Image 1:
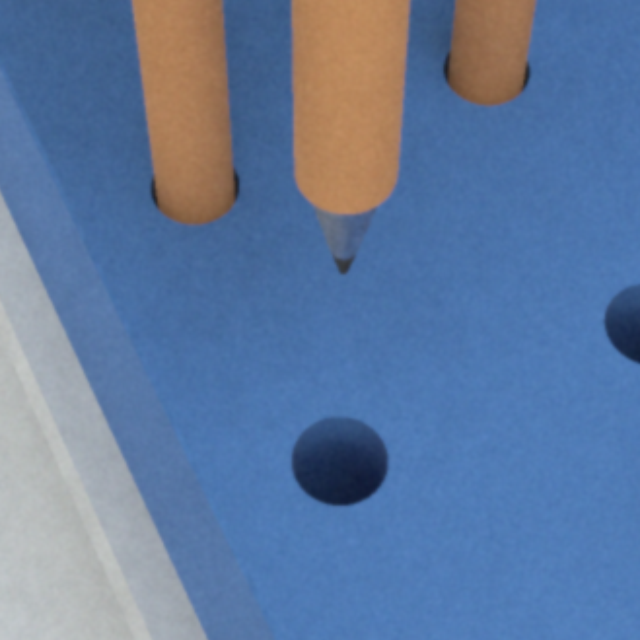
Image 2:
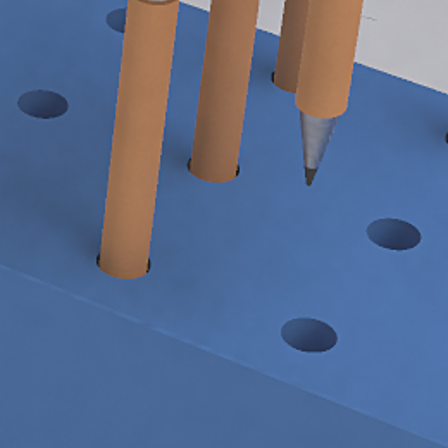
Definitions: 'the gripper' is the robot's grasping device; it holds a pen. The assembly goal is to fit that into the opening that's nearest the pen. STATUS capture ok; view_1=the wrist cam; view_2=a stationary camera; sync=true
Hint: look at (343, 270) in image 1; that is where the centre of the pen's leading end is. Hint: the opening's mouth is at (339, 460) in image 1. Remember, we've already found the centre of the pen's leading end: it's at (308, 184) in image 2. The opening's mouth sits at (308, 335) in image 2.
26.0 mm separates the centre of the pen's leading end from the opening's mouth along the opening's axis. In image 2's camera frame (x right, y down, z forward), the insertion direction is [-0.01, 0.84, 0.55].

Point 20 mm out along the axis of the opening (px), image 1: (342, 360)
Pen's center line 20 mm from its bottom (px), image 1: (347, 132)
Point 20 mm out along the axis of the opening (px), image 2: (324, 232)
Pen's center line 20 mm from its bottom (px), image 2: (325, 76)
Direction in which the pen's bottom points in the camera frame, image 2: [-0.01, 0.84, 0.55]
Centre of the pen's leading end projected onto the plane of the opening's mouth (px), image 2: (288, 317)
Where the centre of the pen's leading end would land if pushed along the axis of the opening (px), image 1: (339, 410)
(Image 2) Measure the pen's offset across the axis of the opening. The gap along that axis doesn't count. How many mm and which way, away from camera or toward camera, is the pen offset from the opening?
4 mm away from the camera.
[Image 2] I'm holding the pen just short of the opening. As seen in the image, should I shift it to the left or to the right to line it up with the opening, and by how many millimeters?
To the right, 4 mm
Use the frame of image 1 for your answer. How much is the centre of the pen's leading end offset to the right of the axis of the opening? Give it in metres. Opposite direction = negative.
0.000
